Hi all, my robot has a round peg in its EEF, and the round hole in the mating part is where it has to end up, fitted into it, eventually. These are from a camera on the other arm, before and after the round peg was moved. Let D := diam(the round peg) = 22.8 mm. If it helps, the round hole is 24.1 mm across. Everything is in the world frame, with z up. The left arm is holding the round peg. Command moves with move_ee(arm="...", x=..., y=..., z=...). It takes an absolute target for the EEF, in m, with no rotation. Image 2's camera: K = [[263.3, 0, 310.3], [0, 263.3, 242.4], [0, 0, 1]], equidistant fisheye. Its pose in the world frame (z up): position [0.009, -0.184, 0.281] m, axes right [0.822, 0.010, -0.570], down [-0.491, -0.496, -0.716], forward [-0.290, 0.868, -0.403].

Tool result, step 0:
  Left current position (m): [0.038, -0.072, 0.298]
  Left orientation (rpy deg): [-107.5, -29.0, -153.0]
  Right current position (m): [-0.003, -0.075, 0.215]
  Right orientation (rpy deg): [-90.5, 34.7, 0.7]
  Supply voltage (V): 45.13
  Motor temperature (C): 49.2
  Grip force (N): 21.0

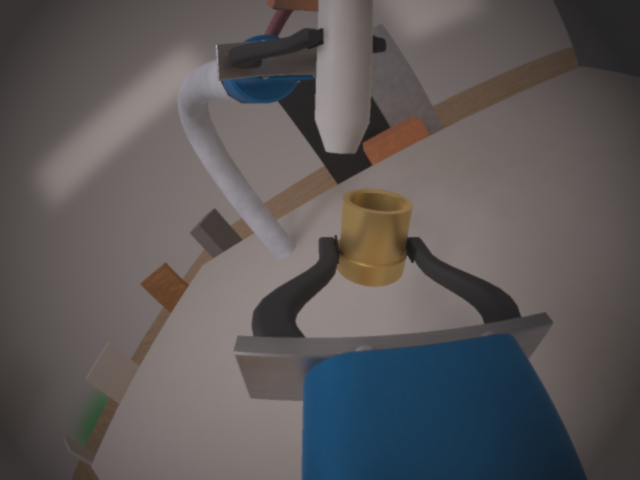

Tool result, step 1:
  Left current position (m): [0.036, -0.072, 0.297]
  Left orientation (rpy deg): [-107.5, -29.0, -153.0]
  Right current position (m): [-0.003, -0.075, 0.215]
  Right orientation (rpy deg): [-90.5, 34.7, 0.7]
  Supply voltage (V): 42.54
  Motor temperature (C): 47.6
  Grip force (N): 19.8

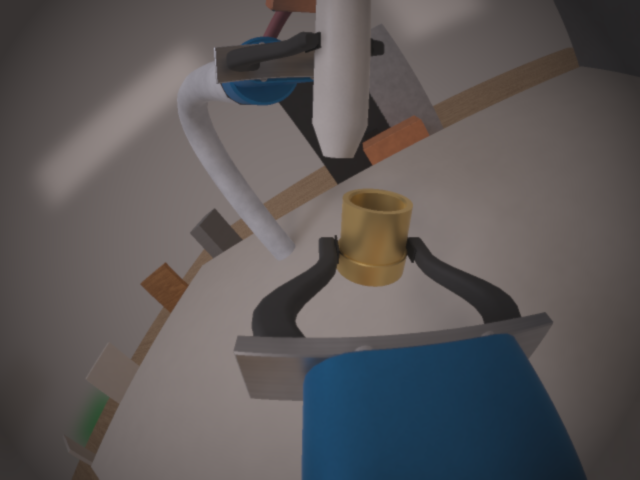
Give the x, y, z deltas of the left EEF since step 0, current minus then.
[-0.002, 0.000, -0.001]
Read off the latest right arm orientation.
[-90.5, 34.7, 0.7]
